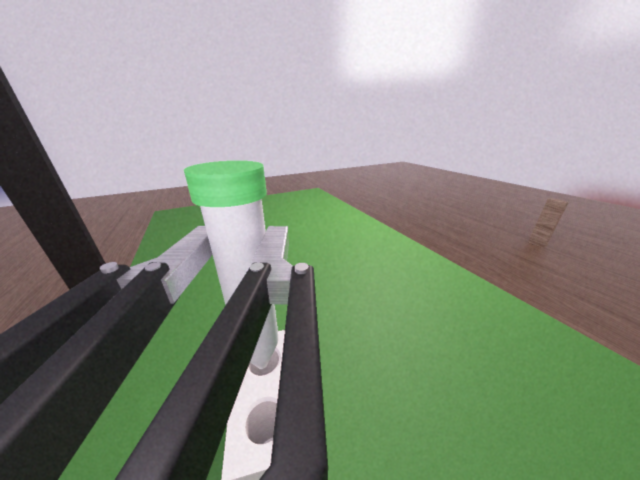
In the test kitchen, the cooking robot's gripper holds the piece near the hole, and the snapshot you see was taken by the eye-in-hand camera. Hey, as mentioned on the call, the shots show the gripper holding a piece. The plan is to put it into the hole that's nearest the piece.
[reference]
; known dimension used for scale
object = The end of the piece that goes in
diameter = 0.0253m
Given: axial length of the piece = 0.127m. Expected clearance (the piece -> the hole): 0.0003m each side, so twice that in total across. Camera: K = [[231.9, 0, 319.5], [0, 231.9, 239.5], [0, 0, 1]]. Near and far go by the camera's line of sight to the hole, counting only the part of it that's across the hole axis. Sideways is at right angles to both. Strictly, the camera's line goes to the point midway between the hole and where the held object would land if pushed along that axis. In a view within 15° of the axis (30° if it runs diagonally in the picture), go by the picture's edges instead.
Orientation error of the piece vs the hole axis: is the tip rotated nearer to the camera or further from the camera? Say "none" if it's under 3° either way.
none

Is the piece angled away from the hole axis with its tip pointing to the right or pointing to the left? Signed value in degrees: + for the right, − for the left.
-1

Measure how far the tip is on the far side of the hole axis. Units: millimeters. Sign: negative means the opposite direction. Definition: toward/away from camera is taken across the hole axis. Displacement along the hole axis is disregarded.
13.4

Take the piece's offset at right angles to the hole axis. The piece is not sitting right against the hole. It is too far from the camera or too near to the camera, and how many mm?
Too far from the camera, by 13.4 mm.

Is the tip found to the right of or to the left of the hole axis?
right

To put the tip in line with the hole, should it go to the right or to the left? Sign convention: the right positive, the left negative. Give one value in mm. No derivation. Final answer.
-6.4
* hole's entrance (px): [264, 419]
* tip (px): [262, 364]
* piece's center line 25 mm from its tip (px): [257, 338]
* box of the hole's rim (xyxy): [244, 399, 283, 443]
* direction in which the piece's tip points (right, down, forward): [0.00, 0.88, 0.47]
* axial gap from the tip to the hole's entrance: 37.5 mm
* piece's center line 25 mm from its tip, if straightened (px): [256, 338]
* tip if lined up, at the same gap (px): [256, 387]
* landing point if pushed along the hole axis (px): [269, 396]
